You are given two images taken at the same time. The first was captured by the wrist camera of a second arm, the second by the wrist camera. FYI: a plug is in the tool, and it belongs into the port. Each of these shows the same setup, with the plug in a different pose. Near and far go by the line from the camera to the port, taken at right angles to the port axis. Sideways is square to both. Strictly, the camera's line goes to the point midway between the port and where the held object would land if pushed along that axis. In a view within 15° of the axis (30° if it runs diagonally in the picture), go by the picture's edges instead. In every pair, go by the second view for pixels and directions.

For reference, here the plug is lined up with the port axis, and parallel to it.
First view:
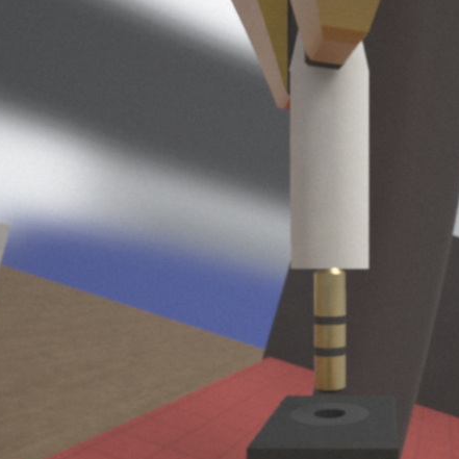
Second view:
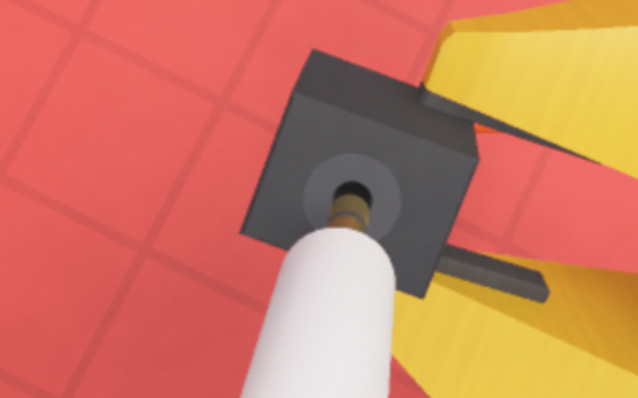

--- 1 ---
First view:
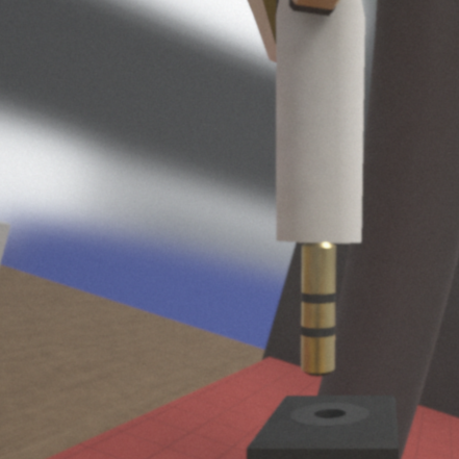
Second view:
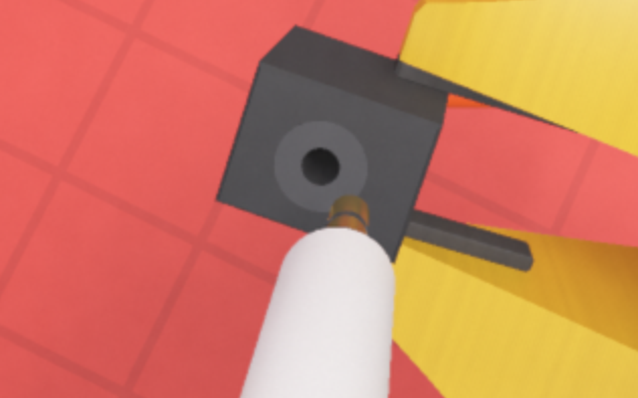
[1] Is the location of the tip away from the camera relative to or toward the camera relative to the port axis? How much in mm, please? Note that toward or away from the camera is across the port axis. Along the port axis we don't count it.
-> 0 mm

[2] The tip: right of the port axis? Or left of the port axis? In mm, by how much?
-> 4 mm right
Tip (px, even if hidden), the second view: [350, 211]
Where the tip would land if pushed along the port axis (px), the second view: [358, 188]
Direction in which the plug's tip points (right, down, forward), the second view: [0.00, -0.13, 0.99]

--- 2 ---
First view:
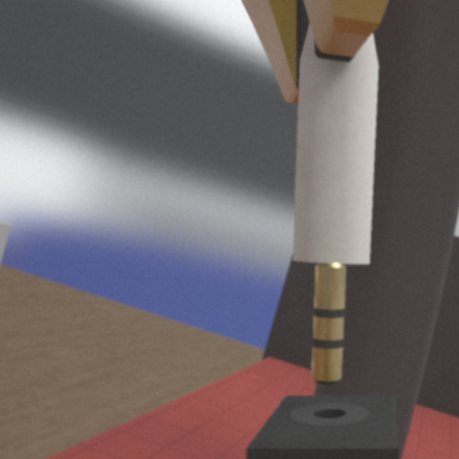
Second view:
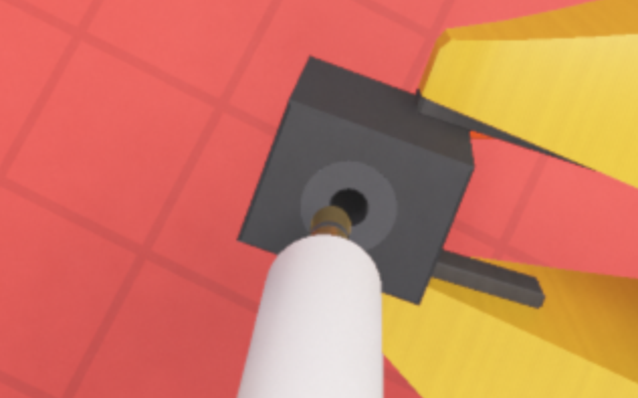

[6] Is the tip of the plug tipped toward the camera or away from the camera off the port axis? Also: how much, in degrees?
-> 2 degrees away

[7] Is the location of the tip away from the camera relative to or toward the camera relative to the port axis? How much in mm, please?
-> 0 mm

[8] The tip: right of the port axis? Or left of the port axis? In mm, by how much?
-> 1 mm left
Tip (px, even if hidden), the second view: [330, 222]
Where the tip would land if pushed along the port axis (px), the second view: [334, 208]
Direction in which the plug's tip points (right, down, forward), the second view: [-0.05, -0.10, 0.99]

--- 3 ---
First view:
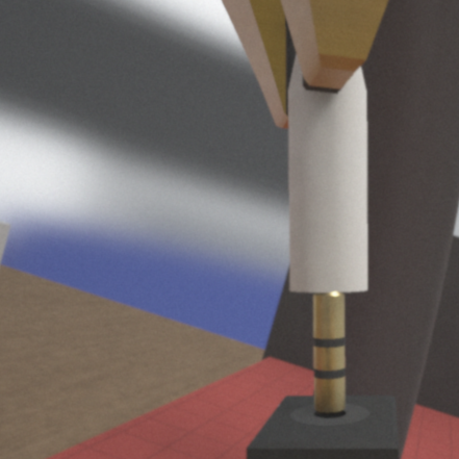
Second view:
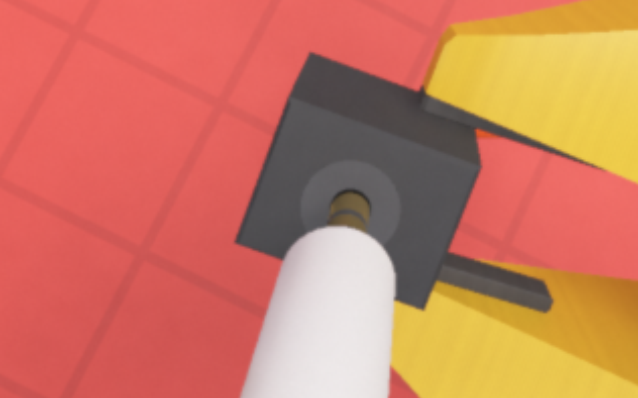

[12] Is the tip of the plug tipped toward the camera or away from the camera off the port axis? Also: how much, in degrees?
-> 0 degrees

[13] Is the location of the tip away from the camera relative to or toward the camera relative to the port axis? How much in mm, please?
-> 0 mm

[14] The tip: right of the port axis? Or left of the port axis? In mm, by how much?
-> 0 mm
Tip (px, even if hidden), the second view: [350, 209]
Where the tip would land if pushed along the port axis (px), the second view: [350, 209]
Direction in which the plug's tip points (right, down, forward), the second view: [0.00, -0.14, 0.99]

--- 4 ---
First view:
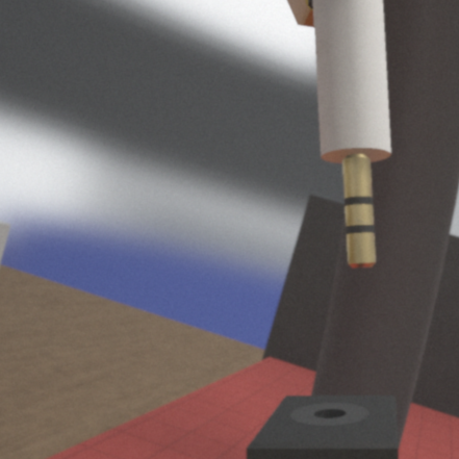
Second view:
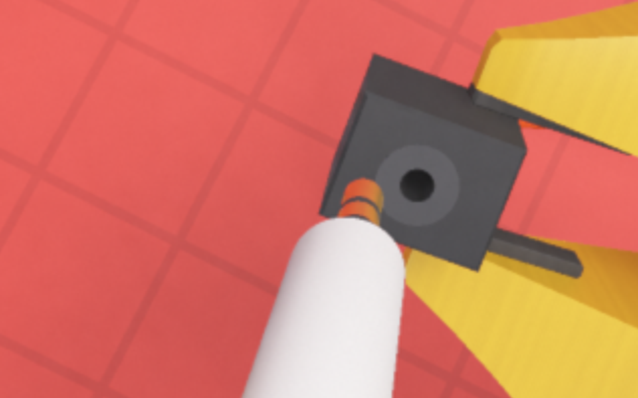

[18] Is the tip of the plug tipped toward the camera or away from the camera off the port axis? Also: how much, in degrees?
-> 3 degrees toward

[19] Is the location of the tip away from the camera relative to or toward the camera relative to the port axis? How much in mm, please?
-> 5 mm toward

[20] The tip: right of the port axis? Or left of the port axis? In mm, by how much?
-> 5 mm left
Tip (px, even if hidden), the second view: [364, 195]
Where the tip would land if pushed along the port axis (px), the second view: [373, 136]
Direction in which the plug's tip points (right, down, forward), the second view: [0.04, -0.18, 0.98]
